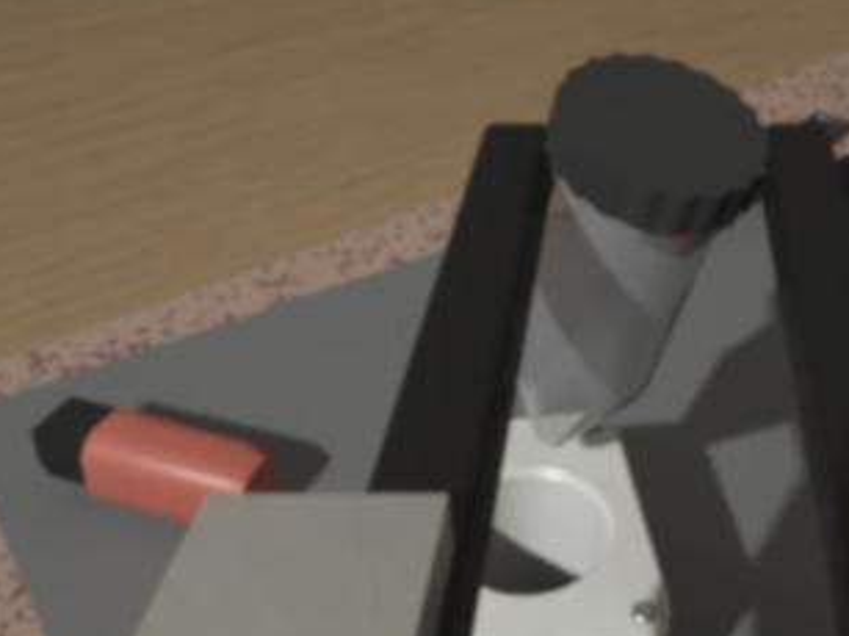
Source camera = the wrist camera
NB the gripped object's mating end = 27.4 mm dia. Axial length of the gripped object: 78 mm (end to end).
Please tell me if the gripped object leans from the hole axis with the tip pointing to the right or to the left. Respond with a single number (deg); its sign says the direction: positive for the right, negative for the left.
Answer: -11.6
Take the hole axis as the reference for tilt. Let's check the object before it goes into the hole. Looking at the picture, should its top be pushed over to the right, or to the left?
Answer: Left
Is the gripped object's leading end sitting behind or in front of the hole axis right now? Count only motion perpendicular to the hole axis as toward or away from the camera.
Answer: behind
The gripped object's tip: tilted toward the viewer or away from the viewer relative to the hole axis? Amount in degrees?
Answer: 11.5° away
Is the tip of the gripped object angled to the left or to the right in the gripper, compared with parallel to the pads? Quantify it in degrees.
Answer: 15.9° left
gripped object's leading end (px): [551, 432]
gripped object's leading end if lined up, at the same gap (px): [528, 478]
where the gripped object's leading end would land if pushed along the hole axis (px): [550, 480]
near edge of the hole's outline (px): [525, 590]
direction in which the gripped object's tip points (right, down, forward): [-0.27, 0.74, 0.62]
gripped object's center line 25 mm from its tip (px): [582, 348]
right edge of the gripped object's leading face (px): [569, 434]
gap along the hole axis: 1.22 cm
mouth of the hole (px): [527, 527]
